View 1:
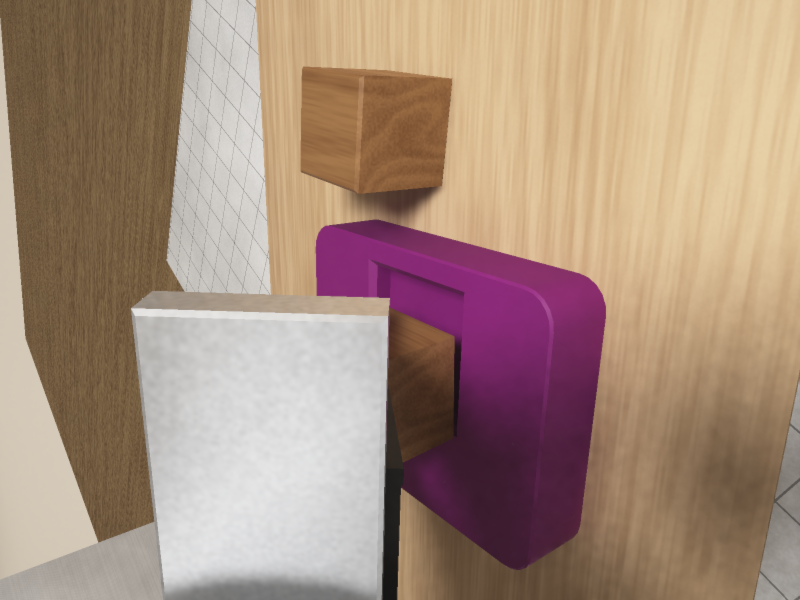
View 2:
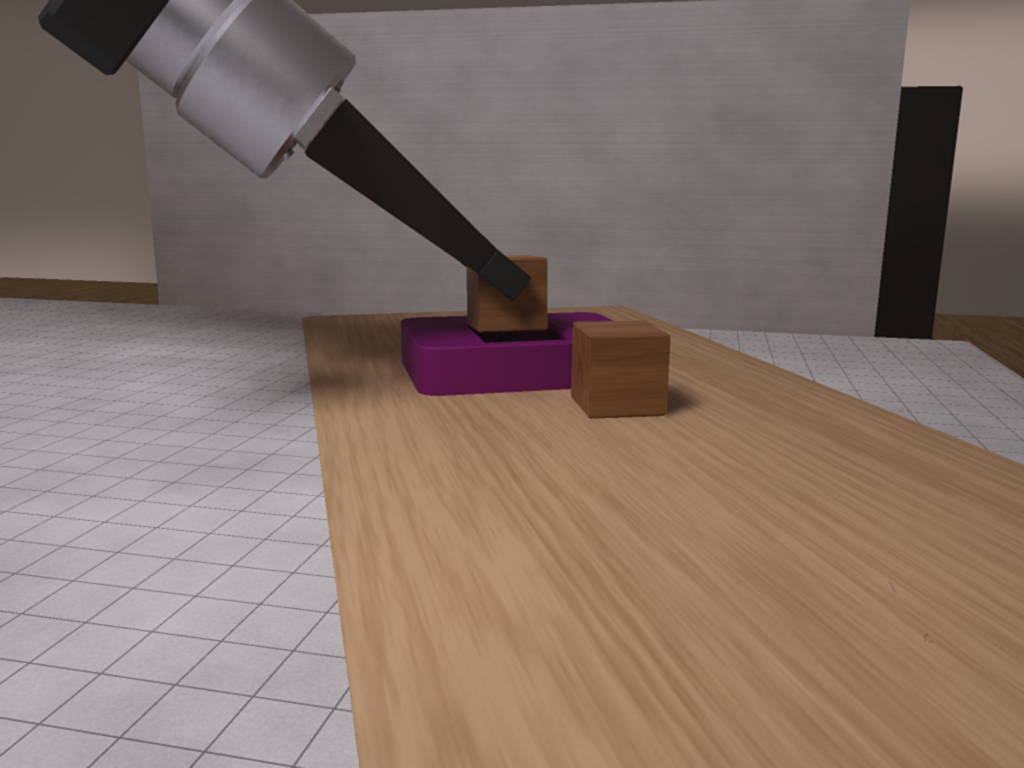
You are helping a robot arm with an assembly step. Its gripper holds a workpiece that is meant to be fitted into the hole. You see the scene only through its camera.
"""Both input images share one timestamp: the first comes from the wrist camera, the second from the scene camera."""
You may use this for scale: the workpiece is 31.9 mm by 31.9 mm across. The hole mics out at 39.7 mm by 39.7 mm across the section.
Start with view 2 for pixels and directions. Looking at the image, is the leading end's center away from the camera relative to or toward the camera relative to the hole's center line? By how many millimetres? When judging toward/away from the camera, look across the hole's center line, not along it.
Away, 4.2 mm
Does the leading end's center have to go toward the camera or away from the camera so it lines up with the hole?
Toward
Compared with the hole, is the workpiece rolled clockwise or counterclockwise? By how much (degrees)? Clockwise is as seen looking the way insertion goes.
Clockwise, 1°
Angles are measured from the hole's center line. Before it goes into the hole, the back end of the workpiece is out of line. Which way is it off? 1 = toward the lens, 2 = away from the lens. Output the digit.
2
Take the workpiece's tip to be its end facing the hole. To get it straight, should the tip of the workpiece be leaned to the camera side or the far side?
Lean it 3° to the far side.
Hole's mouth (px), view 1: (410, 343)
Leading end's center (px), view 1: (419, 368)
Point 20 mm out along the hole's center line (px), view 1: (356, 358)
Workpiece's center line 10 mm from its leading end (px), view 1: (393, 378)
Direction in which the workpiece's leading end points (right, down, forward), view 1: [0.78, -0.23, 0.57]
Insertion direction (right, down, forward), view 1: [0.78, -0.18, 0.60]
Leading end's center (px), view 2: (506, 328)
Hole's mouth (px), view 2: (521, 332)
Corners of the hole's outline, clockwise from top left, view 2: (471, 326), (550, 323), (574, 338), (488, 341)
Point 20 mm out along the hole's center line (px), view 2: (521, 289)
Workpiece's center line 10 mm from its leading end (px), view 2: (506, 307)
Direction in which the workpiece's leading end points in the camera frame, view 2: [0.01, 0.98, 0.18]
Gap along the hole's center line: 1.1 mm
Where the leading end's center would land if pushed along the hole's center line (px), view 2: (506, 330)
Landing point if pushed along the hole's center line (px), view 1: (422, 367)
